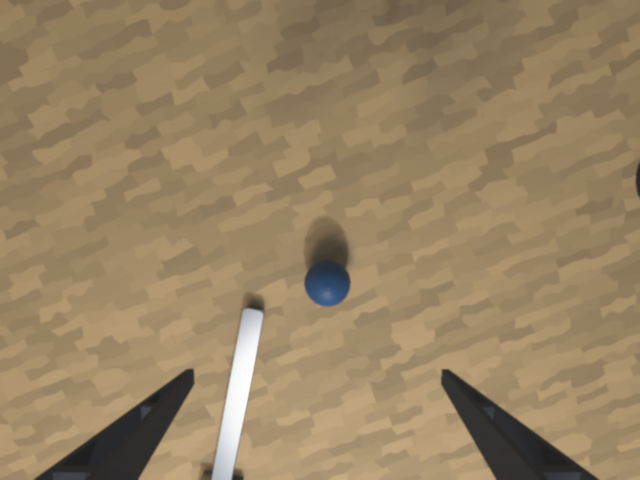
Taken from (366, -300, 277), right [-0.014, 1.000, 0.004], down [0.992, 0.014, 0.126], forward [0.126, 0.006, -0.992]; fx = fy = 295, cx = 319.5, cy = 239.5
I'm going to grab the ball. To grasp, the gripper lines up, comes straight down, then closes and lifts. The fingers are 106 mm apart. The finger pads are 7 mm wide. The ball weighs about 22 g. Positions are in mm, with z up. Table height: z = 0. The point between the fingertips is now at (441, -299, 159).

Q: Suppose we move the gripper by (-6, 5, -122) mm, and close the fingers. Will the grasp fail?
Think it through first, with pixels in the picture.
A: Open fingertips: (261, 284) and (387, 285)
Their height above the table: 37 mm
Way in: clear.
The fingers overlap it by 4 mm from their tips.
They meet a corner or a slope.
That's too steep for friction to hold.
Answer: Yes.

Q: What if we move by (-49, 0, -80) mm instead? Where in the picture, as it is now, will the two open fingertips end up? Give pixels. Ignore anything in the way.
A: (240, 239) and (397, 239)

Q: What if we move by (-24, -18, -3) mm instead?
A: (152, 318) and (399, 318)

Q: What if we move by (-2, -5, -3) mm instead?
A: (185, 367) and (426, 367)

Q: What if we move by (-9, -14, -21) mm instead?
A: (181, 334) and (396, 334)

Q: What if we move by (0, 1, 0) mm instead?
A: (196, 376) and (443, 376)

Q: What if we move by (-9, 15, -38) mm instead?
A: (249, 320) and (441, 321)

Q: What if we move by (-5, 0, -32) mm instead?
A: (219, 331) and (417, 331)
